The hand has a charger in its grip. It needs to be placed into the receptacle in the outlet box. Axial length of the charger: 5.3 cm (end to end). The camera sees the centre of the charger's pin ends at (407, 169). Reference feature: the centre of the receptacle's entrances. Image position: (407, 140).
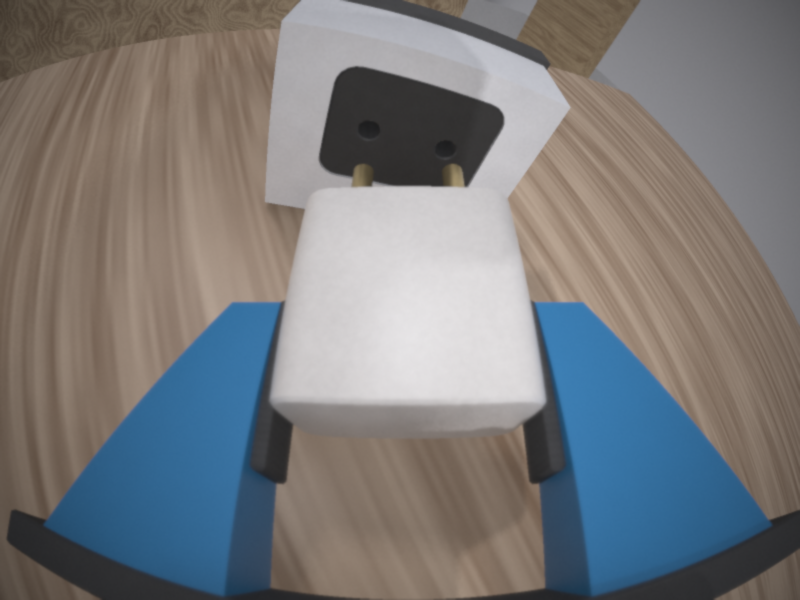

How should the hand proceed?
Turn the charger 18° clockwise, as seen from its rear end. Then guide it straight in.
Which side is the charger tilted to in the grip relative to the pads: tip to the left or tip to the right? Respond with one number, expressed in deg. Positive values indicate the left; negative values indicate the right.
0
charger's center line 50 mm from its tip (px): (407, 404)
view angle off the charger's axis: 39°
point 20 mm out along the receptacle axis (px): (407, 196)
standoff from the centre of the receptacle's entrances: 0.011 m
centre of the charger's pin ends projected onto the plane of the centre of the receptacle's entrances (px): (407, 140)
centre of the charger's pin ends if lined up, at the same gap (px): (407, 169)
